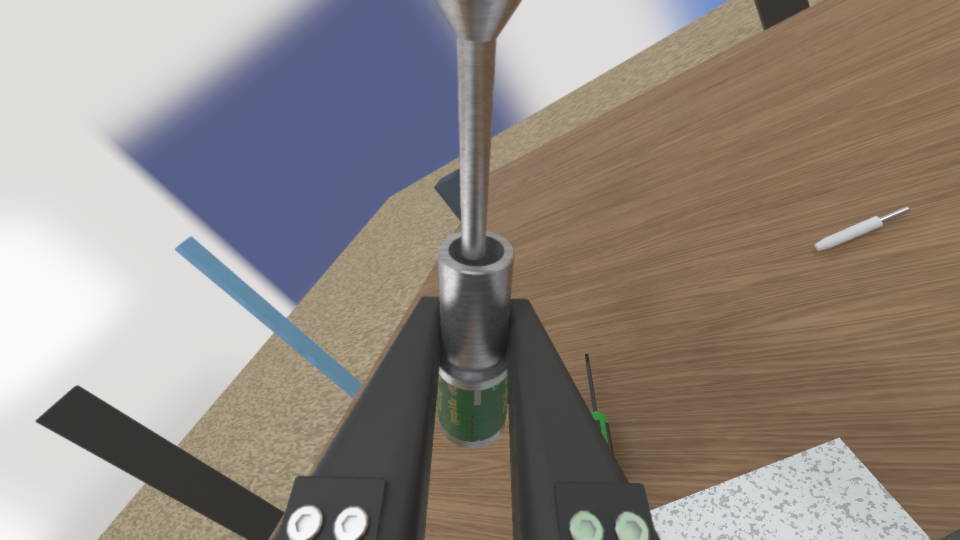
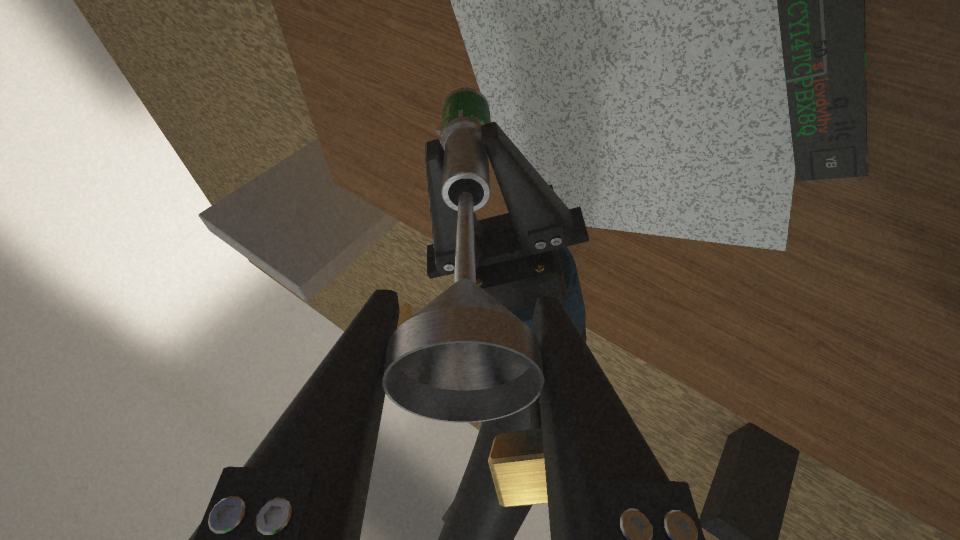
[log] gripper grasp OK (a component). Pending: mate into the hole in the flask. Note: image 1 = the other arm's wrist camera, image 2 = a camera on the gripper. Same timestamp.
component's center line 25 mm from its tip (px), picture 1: (474, 155)
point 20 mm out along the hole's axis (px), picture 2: (466, 226)
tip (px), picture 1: (473, 253)
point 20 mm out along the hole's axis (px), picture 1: (478, 175)
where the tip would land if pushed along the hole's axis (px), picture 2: (465, 197)
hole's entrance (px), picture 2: (466, 193)
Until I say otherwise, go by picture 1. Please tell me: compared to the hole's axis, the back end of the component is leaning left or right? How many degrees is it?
0 degrees
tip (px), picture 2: (465, 197)
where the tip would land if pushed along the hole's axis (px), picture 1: (473, 253)
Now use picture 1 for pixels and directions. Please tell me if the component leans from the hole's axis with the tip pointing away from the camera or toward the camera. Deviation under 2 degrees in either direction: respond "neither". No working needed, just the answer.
neither
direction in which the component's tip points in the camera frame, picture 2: [-0.02, -0.72, 0.70]
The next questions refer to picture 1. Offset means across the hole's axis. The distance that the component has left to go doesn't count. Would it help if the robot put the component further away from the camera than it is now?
Yes
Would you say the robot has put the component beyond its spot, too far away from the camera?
No
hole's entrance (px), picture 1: (476, 249)
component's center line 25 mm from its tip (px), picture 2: (465, 240)
